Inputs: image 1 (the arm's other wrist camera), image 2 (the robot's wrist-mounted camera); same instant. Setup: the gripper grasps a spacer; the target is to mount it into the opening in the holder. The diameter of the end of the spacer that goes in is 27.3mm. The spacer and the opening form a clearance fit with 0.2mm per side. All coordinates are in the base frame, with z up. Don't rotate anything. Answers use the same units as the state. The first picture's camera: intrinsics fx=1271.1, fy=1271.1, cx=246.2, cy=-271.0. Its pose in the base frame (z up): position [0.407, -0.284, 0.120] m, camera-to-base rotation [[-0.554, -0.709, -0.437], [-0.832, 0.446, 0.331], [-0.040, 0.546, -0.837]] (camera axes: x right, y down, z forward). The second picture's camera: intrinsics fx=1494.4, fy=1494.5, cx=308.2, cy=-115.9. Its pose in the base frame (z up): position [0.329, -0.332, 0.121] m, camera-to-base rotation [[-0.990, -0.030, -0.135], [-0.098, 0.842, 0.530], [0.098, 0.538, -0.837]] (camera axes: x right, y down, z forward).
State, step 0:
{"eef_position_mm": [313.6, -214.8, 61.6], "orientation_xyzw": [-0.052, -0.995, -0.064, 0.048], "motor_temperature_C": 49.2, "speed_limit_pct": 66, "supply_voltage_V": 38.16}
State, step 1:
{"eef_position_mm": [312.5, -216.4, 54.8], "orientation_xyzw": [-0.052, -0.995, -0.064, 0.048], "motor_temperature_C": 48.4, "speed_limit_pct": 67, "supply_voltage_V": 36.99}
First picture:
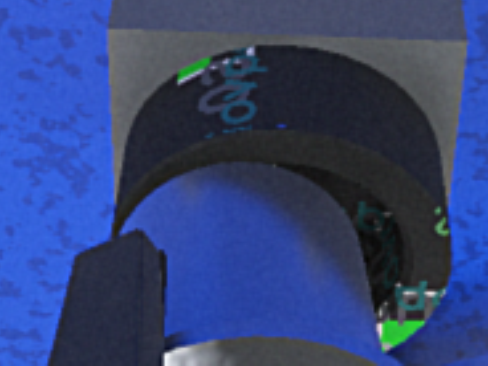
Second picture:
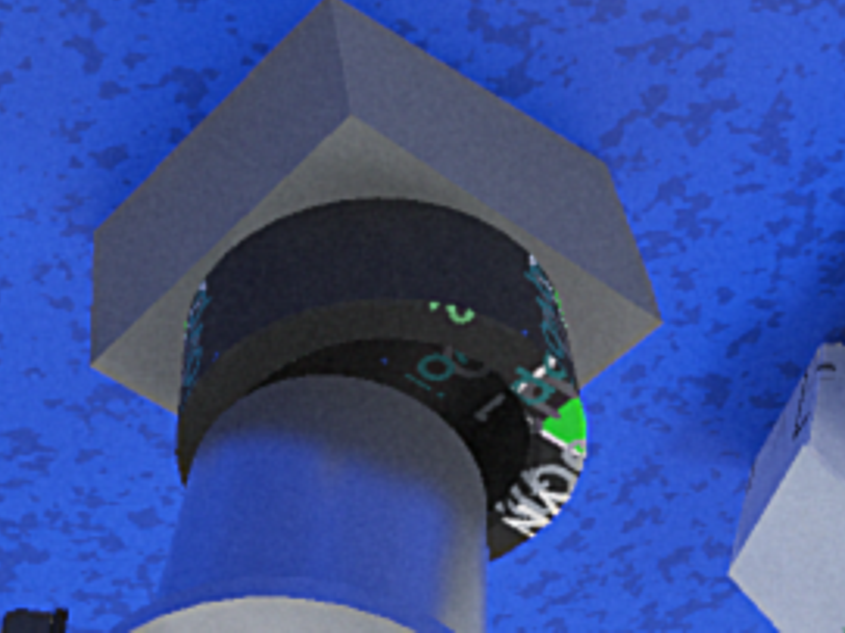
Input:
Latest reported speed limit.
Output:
67%
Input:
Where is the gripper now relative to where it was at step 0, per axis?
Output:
[-1.1, -1.6, -6.8]
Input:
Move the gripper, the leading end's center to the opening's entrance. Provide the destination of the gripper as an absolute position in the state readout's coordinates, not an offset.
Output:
[308.2, -219.1, 51.7]
